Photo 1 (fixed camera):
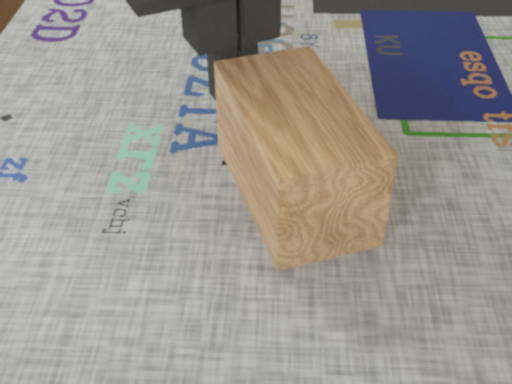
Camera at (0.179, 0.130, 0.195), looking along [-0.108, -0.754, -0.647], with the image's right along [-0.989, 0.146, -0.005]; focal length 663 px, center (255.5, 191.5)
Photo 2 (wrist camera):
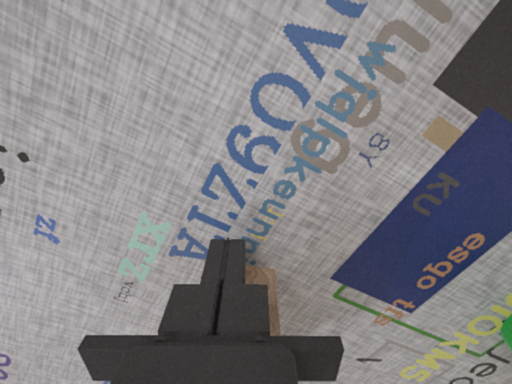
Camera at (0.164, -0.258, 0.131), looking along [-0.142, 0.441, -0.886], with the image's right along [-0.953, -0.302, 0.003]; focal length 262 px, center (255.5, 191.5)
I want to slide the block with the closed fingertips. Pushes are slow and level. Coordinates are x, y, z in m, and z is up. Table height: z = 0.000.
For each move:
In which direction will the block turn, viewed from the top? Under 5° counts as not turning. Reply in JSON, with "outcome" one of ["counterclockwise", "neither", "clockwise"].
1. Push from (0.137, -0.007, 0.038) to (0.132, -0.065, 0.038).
{"outcome": "neither"}
